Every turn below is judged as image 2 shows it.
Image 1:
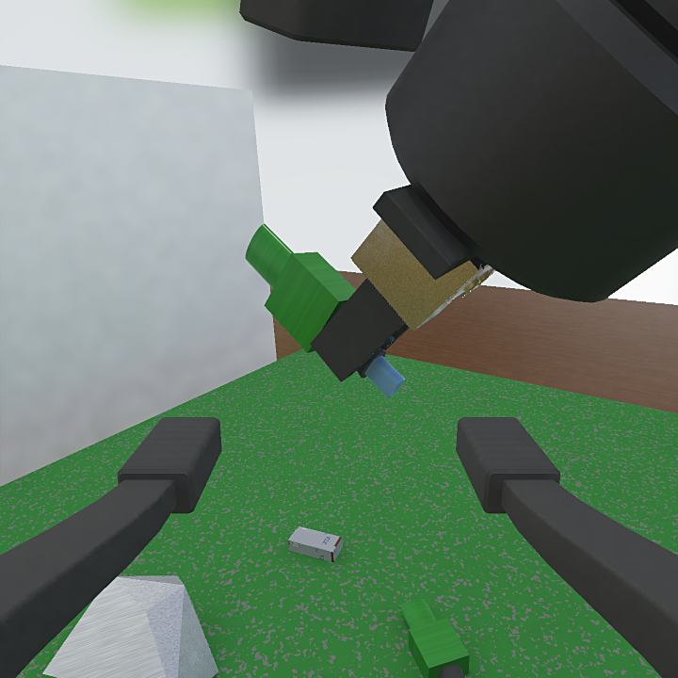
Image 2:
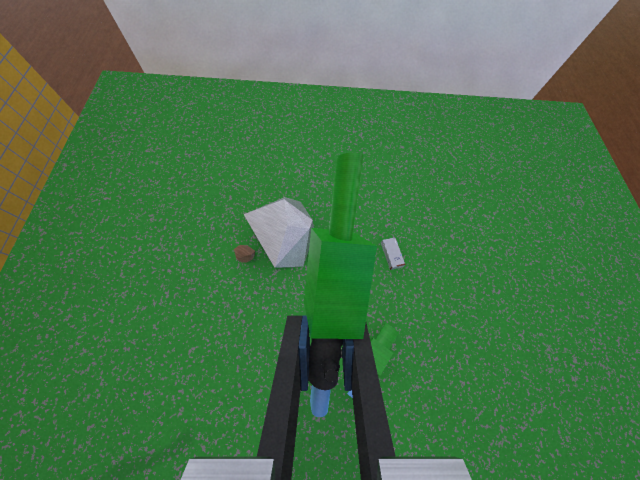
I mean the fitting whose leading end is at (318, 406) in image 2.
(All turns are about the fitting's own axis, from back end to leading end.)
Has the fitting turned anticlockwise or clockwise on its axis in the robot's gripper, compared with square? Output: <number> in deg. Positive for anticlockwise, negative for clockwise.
+9

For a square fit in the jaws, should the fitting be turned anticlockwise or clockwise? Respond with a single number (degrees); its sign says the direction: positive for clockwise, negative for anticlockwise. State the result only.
+9
